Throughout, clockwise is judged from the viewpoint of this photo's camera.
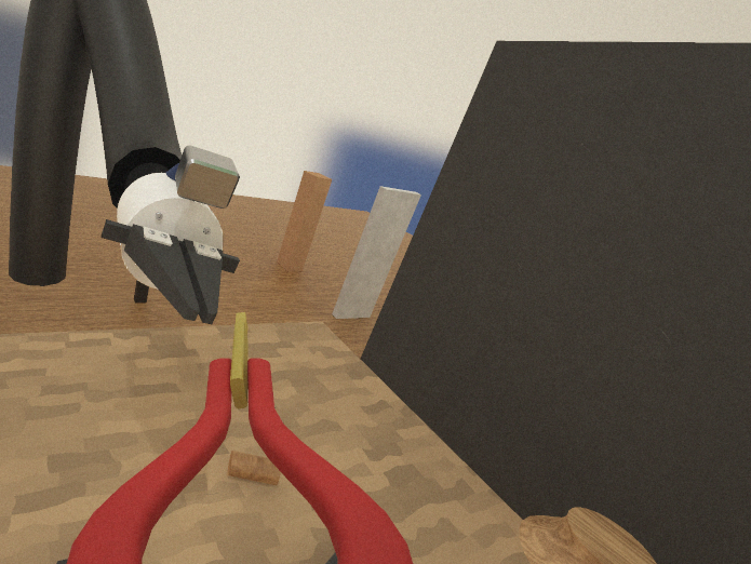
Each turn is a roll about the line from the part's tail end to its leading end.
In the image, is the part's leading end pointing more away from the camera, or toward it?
away

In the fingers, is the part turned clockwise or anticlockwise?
anticlockwise
